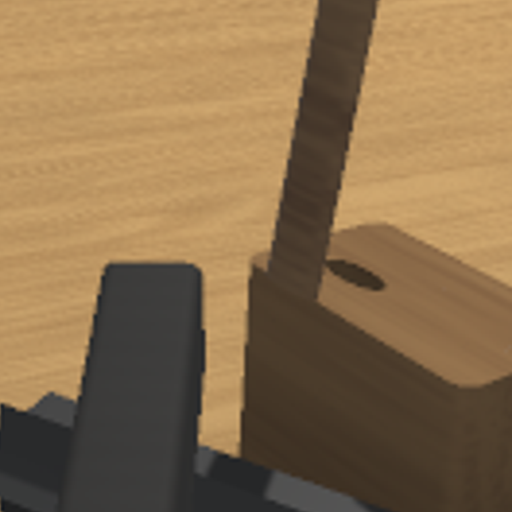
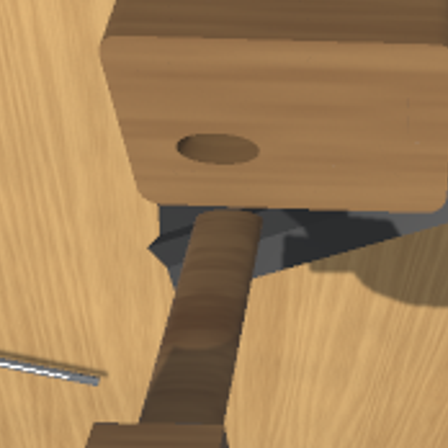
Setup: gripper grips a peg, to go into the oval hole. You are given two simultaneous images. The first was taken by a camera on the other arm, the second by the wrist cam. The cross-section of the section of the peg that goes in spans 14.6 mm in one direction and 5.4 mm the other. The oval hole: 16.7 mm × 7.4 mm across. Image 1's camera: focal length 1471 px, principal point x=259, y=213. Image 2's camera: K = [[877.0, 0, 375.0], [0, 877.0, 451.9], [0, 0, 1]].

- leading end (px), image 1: x=291, y=286
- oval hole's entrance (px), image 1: x=354, y=274
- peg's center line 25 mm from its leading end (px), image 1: x=315, y=165
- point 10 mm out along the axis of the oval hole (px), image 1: x=359, y=229
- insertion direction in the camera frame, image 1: [-0.06, 0.92, 0.39]
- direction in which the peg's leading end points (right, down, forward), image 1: [-0.18, 0.93, 0.31]
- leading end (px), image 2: x=229, y=220
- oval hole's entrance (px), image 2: x=217, y=149
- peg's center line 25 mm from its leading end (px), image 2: x=211, y=295
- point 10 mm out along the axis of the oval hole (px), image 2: x=210, y=183
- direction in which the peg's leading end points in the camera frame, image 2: [0.03, -0.76, 0.65]
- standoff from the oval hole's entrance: 1.8 mm
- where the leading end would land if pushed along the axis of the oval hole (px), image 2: x=230, y=214
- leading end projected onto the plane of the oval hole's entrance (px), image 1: x=290, y=294
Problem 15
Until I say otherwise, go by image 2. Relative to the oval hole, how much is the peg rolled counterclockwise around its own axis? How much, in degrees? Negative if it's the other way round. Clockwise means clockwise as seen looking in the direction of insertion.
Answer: +1.2
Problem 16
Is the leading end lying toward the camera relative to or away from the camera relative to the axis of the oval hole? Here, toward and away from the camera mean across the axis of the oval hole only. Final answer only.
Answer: away
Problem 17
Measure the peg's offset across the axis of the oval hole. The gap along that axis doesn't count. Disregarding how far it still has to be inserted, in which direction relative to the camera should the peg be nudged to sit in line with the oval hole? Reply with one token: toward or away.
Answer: toward
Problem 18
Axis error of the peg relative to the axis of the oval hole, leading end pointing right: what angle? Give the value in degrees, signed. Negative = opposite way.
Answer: +1.8
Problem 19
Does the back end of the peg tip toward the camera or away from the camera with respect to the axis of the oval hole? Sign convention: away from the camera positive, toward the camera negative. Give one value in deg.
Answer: -8.1
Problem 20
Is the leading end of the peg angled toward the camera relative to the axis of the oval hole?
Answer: no
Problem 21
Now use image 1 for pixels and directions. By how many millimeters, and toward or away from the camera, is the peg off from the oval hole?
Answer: 11.6 mm toward the camera.
